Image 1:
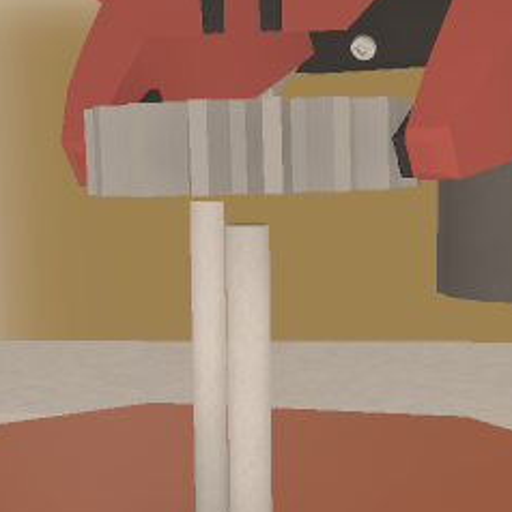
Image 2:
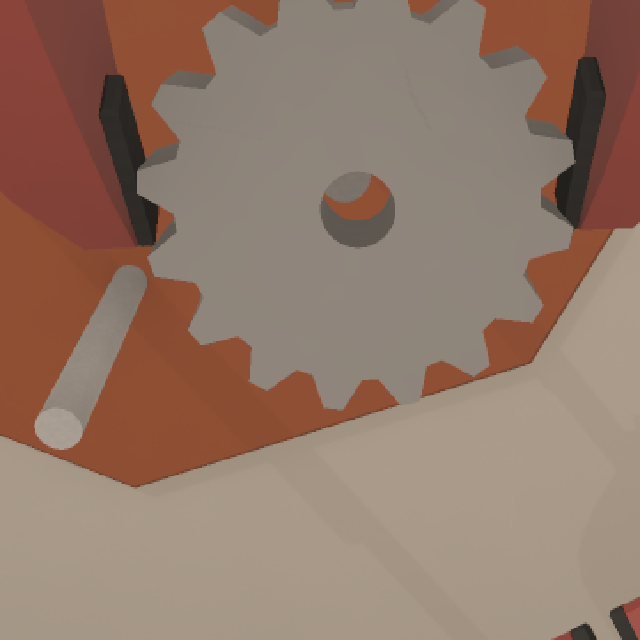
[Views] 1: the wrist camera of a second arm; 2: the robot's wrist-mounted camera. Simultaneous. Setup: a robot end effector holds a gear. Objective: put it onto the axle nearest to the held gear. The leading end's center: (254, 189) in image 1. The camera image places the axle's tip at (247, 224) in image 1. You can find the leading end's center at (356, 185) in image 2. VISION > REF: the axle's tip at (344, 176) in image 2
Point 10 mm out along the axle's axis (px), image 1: (246, 154)
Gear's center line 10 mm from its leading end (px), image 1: (252, 119)
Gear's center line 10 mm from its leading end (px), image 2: (357, 206)
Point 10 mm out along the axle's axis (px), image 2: (347, 196)
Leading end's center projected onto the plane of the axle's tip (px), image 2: (355, 176)
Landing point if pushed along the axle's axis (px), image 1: (255, 224)

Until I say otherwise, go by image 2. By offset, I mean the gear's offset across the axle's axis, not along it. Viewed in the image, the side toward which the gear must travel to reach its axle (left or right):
Left

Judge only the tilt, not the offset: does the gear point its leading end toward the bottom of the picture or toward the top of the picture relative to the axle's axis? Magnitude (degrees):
Down, 1°

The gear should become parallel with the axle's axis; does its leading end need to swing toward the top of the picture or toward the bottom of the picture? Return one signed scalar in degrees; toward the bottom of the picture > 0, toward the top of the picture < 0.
-1

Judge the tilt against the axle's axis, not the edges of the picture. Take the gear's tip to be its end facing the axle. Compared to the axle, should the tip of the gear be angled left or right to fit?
Left.

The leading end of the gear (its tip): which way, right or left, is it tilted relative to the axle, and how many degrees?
Right, 2°
